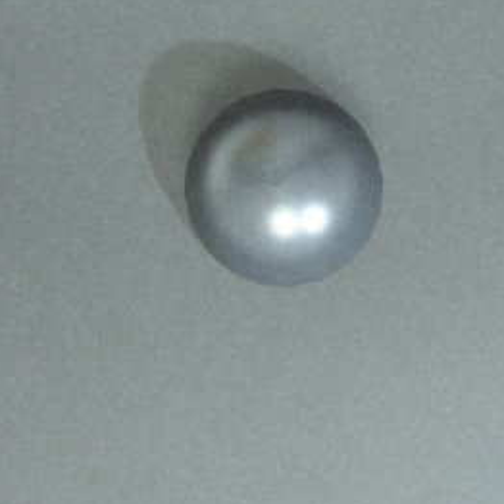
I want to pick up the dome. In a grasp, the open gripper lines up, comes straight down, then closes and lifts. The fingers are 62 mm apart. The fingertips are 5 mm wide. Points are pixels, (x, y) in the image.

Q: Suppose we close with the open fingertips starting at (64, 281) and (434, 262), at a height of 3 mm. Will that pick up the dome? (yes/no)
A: no
